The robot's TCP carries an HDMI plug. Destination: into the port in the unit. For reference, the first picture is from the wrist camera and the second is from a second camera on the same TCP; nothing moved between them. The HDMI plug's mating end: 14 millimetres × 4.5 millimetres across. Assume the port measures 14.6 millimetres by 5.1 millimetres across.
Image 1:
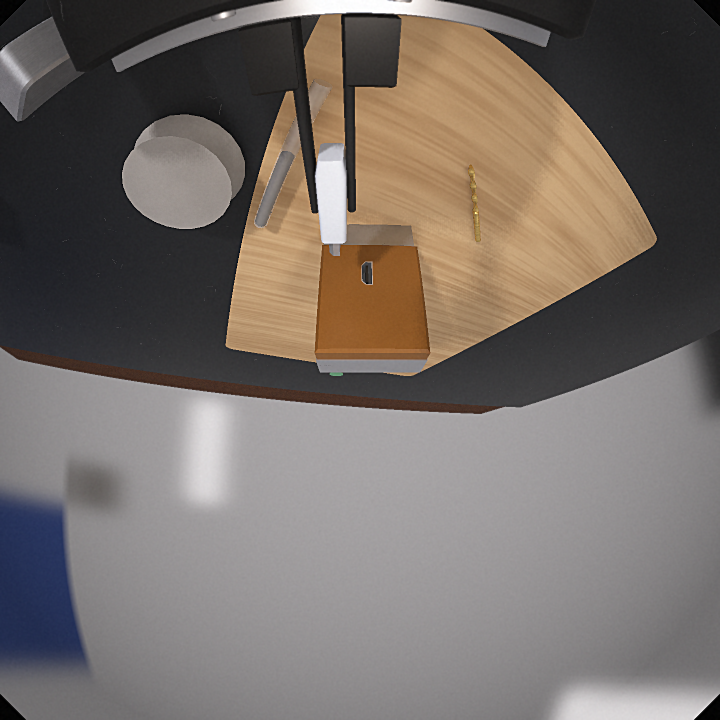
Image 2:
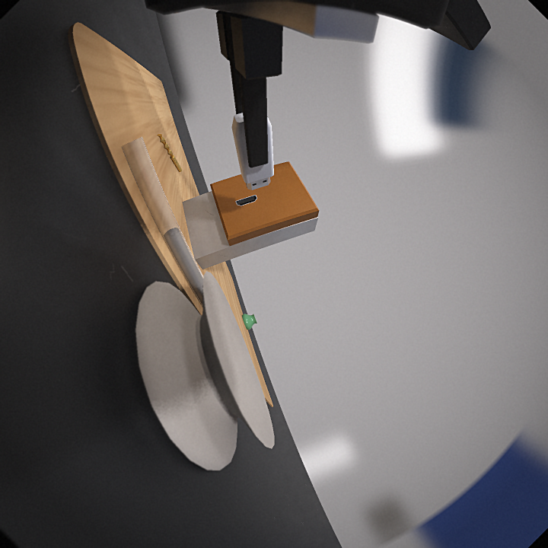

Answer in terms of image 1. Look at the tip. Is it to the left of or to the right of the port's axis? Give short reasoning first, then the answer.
Tip at [335, 244], port at [367, 272]
Gap along the axis ≈ 29.2 mm
Pushed straight in, it lands at [338, 282]
Its miss has a component of 28.8 px to the left
Scale that way ≈ 1.91 px/mm
Offset = 28.8 / 1.91 = 15.1 mm
Answer: left

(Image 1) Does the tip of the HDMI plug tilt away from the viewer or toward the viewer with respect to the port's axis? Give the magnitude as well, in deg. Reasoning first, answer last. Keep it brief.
Tip at [335, 244]
30 mm back along its center line: [332, 190]
If it were straight, that would be at [331, 191]
The difference has a component of 0.8 px away from the viewer
At about 1.59 px/mm, that's 0.8 / 1.59 = 0.5 mm
Its back end leans asin(0.5 / 30) = 1° that way, so its tip points toward the viewer
Answer: 1° toward

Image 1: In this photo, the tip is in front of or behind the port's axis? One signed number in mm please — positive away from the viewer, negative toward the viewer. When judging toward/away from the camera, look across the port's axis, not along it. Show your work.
Image 1: tip at [335, 244], port at [367, 272]
Image 2: tip at [258, 185], port at [246, 200]
Let g be the gap along the axis, d the offset away from image 1's camera, and s the offset to the right in image 1
s ≈ -15.1 mm
In image 1 it looks 12.0 mm out along the axis: 0.6 g + 0.8 d + 0.06 s = 12.0
In image 2 it looks 8.5 mm across the axis (right is positive): -0.98 d - 0.18 s = 8.5
Solving: g = 29.4 mm, d = -5.9 mm
Answer: -5.9
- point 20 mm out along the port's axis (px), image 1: [368, 248]
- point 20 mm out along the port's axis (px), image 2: [243, 181]
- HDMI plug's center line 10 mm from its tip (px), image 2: [257, 173]
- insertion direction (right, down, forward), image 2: [0.01, 0.35, 0.94]
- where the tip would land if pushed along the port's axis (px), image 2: [261, 213]

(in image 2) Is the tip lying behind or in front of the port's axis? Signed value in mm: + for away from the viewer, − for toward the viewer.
-13.4

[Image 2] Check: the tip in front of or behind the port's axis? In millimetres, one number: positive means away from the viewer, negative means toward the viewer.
-13.4
